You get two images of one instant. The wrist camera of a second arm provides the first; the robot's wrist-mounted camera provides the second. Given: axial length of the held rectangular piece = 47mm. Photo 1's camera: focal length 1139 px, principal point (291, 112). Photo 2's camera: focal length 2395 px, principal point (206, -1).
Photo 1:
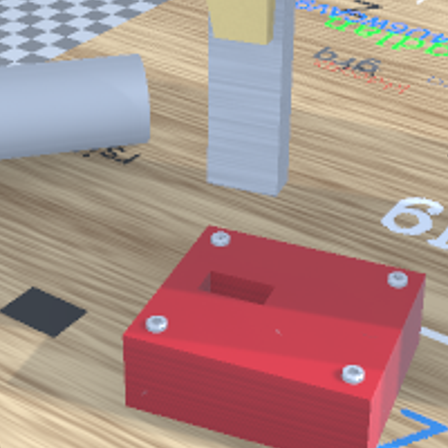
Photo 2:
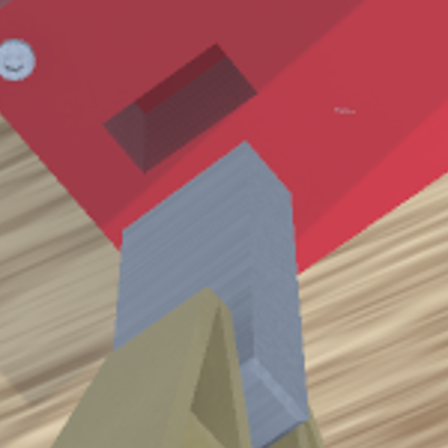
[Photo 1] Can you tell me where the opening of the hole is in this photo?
(236, 287)
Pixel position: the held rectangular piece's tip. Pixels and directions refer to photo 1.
(247, 183)
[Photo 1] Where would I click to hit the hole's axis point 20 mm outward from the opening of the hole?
(236, 213)
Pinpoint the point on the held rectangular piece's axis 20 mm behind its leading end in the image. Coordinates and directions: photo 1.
(249, 100)
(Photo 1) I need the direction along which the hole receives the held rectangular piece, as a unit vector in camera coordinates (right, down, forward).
[-0.03, 0.89, 0.46]
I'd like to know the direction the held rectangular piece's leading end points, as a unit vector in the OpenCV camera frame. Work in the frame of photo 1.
[-0.04, 0.90, 0.44]
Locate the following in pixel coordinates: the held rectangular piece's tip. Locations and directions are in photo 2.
(206, 209)
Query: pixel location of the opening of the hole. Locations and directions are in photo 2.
(179, 109)
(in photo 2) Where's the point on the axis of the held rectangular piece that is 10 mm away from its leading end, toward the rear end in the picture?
(206, 251)
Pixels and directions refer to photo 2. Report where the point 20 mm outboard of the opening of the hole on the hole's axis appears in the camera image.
(181, 183)
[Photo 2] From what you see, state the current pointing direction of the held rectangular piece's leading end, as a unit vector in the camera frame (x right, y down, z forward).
[0.00, -0.32, 0.95]
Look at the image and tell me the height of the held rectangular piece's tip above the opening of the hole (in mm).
28.6
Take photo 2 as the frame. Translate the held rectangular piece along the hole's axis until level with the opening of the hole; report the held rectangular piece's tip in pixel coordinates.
(202, 99)
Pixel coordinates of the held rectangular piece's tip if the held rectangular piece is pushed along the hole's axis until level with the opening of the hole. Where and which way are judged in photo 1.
(246, 291)
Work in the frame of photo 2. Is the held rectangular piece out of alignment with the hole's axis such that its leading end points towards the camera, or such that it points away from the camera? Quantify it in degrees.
1° away
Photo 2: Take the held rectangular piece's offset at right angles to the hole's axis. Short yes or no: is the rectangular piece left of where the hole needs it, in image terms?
No
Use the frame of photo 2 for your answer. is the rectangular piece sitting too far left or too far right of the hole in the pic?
too far right
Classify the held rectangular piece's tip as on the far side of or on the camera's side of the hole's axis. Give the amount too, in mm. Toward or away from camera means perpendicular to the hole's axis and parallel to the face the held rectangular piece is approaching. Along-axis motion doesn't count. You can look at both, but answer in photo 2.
1.1 mm to the camera's side
